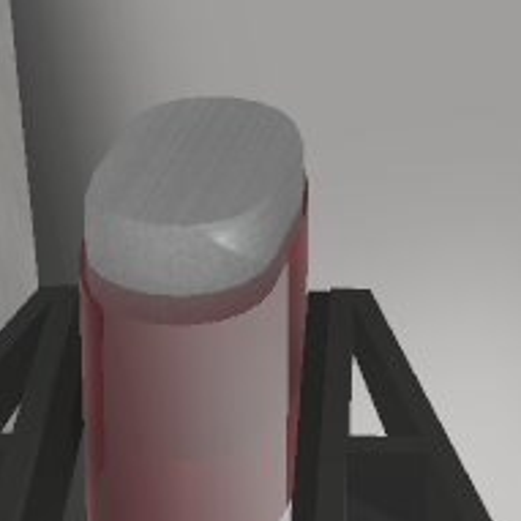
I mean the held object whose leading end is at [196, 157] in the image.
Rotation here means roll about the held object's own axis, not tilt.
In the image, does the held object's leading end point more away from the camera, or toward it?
toward
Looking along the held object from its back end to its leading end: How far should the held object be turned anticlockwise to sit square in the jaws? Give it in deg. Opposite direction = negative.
-11.1
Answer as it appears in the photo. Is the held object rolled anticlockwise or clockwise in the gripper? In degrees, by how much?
clockwise, 11.1°
